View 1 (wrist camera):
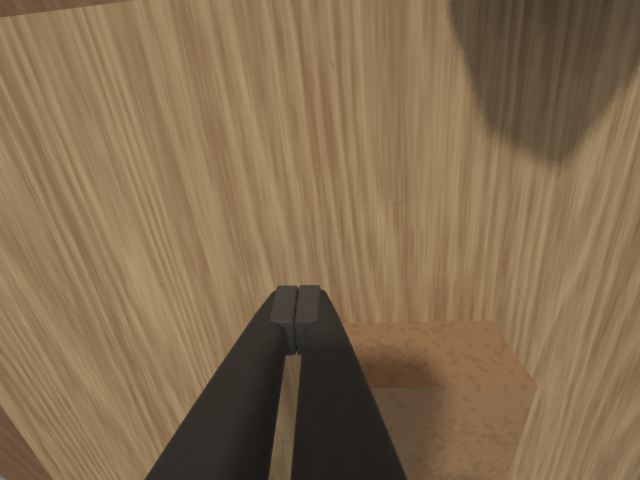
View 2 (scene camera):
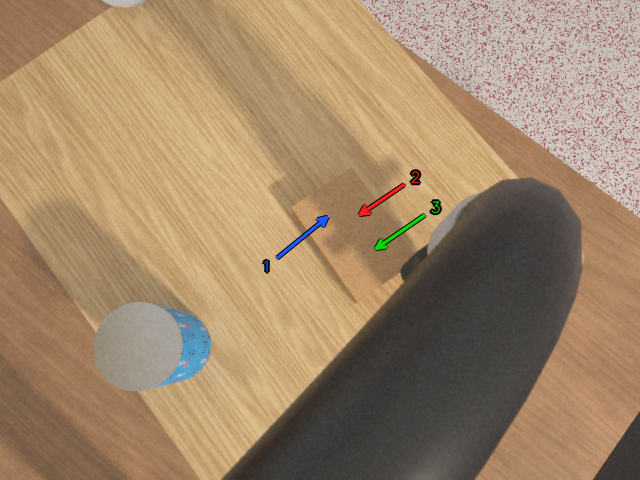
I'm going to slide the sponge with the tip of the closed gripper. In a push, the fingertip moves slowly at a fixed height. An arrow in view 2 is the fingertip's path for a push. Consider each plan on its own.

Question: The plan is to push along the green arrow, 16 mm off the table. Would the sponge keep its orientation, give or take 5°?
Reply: No

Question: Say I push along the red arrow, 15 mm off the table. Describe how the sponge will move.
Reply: It slides, and turns counterclockwise by about 15° (seen from above).
